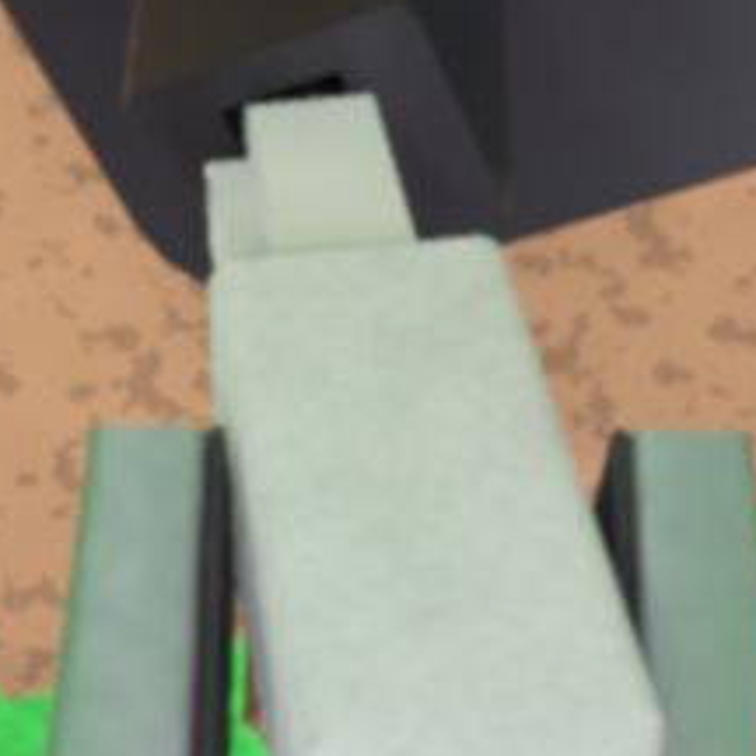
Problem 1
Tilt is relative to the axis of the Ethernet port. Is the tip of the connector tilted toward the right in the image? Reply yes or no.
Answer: no
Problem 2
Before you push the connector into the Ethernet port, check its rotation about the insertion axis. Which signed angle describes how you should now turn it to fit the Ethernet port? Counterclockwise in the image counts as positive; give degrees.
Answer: +22.4°
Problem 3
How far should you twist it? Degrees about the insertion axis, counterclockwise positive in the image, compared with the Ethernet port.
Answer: +22.4
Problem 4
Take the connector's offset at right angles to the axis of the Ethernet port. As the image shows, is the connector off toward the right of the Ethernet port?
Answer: No
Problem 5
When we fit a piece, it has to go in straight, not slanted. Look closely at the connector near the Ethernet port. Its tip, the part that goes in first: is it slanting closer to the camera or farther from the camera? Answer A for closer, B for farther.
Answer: B
